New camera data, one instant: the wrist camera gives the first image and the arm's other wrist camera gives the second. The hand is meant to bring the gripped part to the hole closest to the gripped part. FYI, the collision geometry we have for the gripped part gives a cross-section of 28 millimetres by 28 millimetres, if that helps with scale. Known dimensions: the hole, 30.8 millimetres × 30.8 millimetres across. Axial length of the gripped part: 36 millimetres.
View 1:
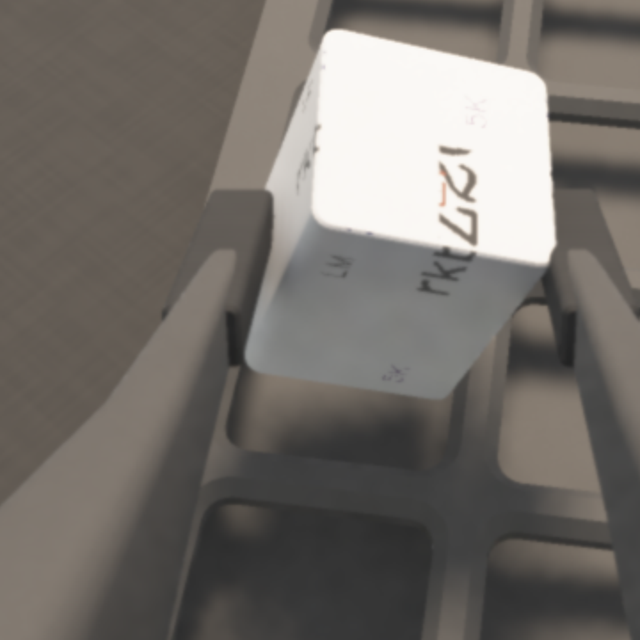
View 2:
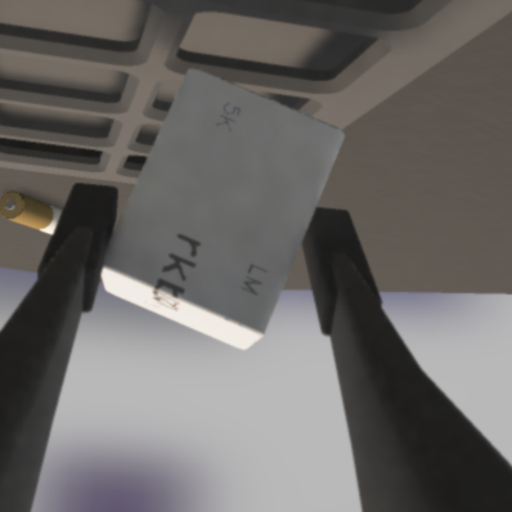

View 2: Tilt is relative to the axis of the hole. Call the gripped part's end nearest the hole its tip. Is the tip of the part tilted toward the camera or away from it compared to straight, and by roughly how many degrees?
Away from the camera, 6.4°

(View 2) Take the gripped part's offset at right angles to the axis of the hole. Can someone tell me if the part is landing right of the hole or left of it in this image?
It's landing left of it.

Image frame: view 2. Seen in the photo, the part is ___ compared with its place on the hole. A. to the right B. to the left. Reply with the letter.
B

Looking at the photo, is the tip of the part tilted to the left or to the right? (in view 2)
To the right.

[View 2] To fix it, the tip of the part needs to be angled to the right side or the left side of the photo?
It needs to be angled to the left side.

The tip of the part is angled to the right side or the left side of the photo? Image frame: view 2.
It is angled to the right side.

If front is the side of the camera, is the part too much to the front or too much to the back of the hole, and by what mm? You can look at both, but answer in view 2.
Too much to the back, 2.6 mm.

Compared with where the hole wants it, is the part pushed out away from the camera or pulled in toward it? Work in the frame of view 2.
Pushed out

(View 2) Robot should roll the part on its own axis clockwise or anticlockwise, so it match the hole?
clockwise

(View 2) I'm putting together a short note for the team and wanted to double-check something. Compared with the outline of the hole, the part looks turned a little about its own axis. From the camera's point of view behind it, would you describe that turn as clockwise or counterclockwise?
Counterclockwise

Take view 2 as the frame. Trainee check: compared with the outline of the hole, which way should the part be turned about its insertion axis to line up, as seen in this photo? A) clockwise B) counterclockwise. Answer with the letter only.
A
